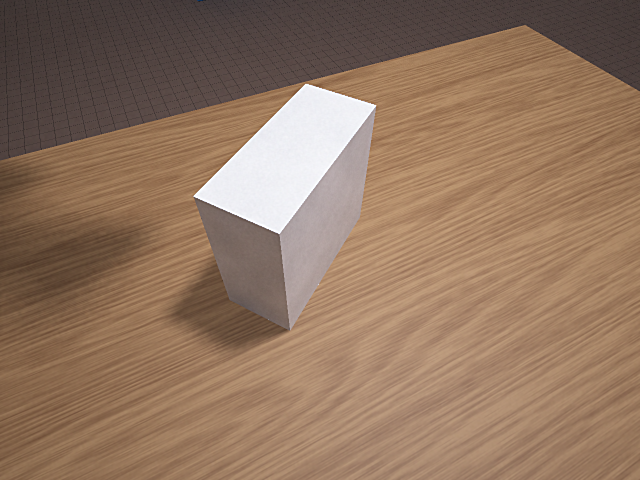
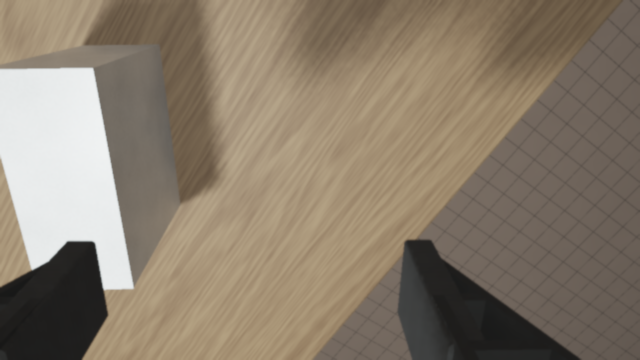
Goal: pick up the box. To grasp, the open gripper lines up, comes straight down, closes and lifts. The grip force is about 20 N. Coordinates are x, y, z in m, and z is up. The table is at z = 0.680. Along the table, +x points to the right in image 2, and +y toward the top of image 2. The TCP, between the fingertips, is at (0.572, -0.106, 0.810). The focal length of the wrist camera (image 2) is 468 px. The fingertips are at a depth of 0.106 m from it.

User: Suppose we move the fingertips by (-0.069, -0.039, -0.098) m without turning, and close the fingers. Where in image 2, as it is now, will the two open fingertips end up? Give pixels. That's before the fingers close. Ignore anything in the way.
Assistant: (44, 232) and (198, 232)

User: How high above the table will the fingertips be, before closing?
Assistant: 0.033 m

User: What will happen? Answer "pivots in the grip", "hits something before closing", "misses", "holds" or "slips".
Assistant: holds

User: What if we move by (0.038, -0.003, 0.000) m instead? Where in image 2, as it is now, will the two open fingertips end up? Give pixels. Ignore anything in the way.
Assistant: (274, 288) and (559, 286)

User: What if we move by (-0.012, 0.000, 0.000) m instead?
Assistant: (48, 280) and (348, 278)
